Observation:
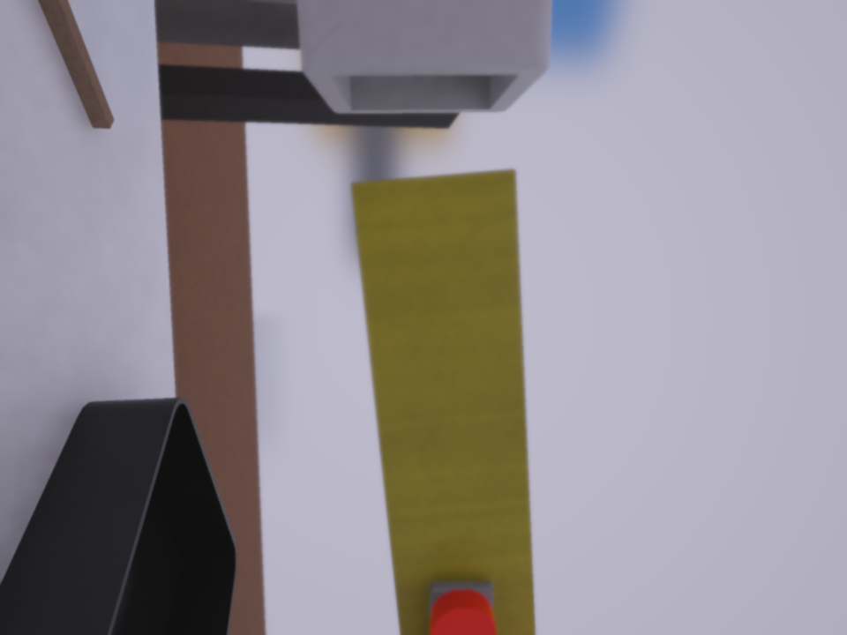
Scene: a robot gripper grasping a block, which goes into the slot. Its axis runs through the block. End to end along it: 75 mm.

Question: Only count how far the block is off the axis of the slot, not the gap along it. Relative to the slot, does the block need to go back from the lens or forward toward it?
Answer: Back from the lens, 4.3 mm.
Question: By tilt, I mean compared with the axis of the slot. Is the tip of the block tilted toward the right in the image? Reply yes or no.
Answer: no
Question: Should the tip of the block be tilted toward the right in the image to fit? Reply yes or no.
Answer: yes
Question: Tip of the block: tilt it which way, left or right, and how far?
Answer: 4° to the right
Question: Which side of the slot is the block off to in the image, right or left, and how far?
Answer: Right, 0.9 mm
